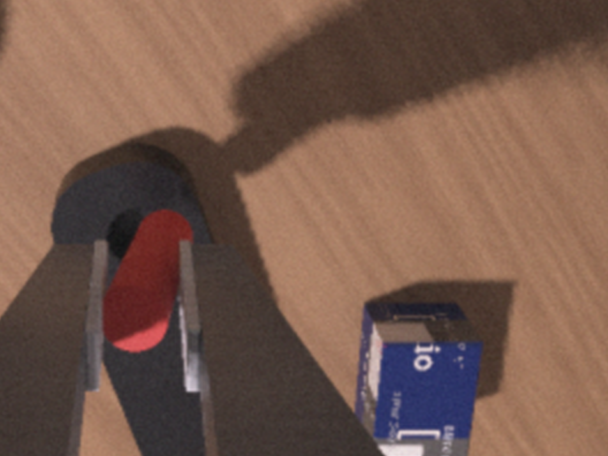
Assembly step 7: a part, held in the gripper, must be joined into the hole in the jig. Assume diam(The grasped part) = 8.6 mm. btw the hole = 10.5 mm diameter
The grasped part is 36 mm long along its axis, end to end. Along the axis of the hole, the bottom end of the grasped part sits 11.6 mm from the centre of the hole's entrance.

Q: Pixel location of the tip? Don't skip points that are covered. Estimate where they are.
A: [165, 236]
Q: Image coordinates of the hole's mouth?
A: [139, 238]
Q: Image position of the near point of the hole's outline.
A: [138, 209]
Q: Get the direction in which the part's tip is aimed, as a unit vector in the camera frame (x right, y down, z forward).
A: [0.13, -0.23, 0.96]
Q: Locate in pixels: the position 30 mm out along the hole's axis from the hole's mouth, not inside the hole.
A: [138, 321]
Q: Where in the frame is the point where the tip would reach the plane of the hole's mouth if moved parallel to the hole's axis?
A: [163, 209]
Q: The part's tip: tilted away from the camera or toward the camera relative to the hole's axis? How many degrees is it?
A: away, 7 deg
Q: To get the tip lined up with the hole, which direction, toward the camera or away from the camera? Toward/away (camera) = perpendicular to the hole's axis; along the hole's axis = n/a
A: away
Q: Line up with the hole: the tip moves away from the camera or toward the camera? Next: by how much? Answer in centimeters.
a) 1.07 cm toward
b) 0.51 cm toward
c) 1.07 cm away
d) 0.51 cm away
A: d
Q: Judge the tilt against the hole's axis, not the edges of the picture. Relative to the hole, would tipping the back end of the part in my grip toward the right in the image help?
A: Yes
